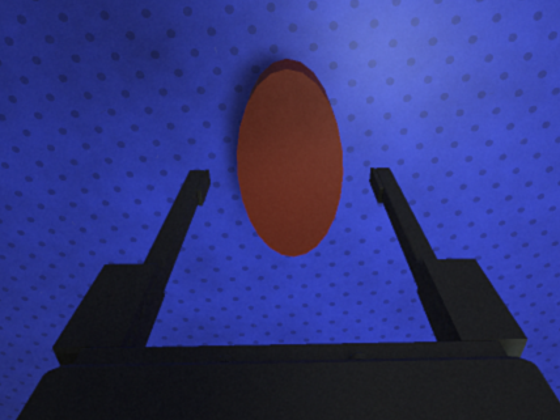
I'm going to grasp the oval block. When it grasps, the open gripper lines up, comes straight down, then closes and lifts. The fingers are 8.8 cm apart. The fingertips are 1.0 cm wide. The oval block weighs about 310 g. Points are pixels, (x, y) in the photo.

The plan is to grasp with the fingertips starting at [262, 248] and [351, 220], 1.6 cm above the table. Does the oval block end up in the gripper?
No.
